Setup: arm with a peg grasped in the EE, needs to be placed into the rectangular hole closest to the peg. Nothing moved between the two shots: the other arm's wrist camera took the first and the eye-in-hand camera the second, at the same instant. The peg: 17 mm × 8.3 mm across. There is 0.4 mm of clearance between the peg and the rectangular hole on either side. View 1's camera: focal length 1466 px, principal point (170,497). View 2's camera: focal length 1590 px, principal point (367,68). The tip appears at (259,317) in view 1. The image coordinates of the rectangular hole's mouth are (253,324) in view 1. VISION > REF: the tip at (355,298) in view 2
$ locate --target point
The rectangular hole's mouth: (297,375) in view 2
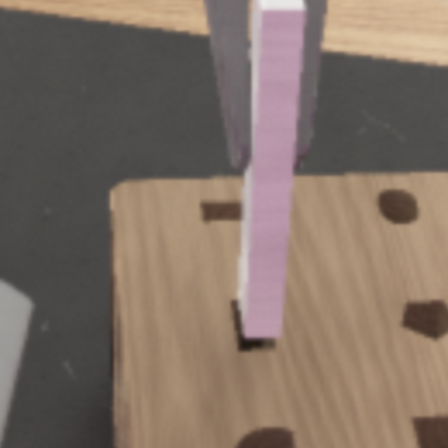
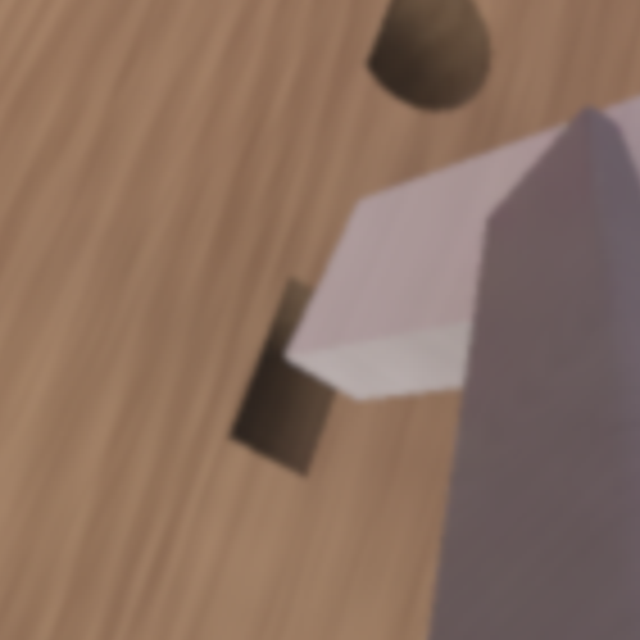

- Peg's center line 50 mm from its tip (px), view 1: (271,117)
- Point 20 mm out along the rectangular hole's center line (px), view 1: (259,258)
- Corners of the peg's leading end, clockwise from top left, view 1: (240,298), (271,297), (278,337), (246,338)
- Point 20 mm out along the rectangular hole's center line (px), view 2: (399,330)
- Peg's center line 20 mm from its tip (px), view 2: (458,273)
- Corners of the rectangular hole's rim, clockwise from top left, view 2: (289,275), (363,316), (306,479), (226,438)
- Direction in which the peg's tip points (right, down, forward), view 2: [-0.44, 0.23, 0.87]
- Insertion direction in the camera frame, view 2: [-0.48, 0.35, 0.80]
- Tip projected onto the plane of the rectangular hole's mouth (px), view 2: (317,317)
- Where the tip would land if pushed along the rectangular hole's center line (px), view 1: (256,343)
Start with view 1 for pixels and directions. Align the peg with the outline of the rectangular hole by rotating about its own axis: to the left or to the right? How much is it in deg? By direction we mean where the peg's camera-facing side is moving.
Right, 2°
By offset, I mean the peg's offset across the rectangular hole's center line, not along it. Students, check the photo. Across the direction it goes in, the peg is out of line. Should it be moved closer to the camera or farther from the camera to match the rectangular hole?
Farther
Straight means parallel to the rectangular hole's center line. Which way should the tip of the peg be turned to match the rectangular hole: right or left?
Left
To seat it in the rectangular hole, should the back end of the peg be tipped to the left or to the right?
right
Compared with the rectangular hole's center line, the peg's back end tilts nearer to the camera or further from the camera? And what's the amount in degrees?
Further, 8°
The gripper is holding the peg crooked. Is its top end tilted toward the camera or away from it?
away
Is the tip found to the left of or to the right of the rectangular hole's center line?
Right
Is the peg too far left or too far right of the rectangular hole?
right
